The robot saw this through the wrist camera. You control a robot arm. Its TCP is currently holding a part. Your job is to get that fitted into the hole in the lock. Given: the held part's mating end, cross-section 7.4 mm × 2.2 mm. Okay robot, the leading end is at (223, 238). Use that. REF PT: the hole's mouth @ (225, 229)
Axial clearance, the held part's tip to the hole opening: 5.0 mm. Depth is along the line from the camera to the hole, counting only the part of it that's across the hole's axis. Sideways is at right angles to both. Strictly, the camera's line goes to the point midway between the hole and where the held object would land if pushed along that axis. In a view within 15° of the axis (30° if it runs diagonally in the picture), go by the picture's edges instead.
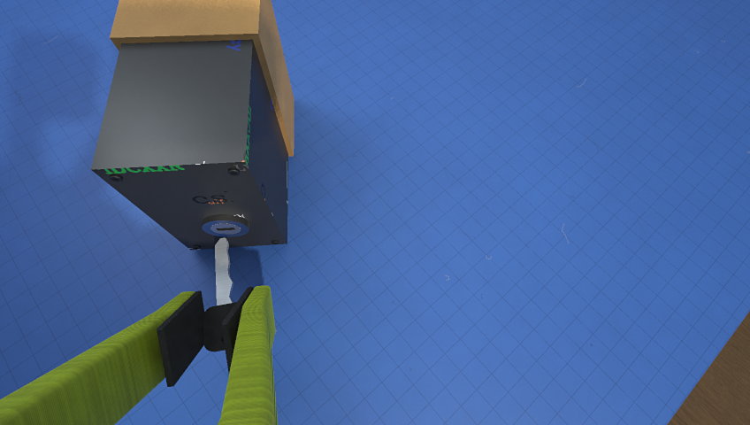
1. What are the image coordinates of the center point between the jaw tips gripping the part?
(228, 313)
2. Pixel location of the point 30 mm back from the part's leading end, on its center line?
(226, 302)
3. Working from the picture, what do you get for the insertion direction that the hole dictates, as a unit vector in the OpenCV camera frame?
[-0.08, -0.91, 0.40]
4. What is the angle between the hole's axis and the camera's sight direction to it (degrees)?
68.2°
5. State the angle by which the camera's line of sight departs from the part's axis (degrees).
68.2°
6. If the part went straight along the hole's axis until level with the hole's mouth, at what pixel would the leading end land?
(224, 228)
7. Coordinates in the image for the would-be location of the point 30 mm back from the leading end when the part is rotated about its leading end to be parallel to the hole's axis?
(218, 303)
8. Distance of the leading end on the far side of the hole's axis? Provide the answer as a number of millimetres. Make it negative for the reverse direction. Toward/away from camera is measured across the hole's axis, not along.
-0.2
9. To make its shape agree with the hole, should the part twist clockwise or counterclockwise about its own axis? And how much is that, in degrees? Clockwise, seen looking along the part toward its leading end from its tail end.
Can't tell exactly from this view: probably between 12.0° clockwise and 16.0° counterclockwise. I'd look again from closer, or from another side.
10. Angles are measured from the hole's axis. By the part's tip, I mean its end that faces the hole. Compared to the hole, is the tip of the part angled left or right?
Left.
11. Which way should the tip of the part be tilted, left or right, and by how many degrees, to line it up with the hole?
Right, 6.1 degrees
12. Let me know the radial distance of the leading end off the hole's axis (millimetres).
0.8 mm
